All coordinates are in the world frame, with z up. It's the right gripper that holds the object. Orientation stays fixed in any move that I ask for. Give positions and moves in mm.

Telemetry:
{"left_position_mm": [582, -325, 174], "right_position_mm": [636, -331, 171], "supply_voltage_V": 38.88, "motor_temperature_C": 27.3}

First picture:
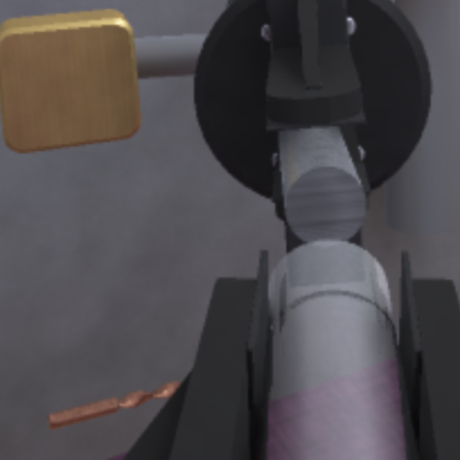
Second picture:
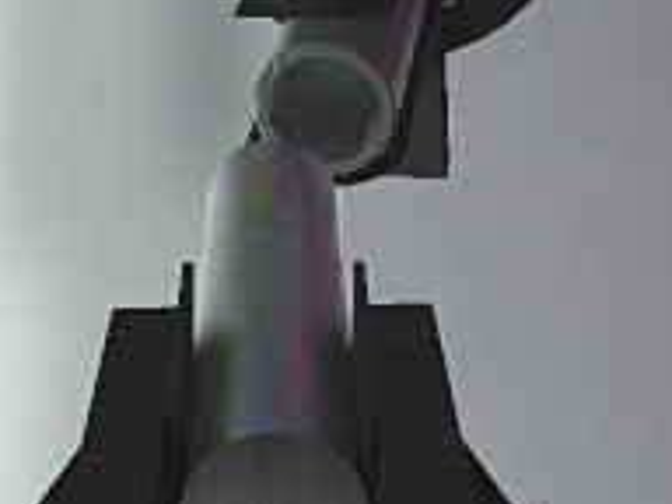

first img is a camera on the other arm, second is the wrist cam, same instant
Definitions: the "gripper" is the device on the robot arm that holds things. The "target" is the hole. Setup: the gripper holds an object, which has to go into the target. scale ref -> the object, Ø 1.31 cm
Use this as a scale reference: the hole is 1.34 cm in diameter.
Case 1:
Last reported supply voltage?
38.88 V

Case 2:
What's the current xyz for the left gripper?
[582, -325, 174]
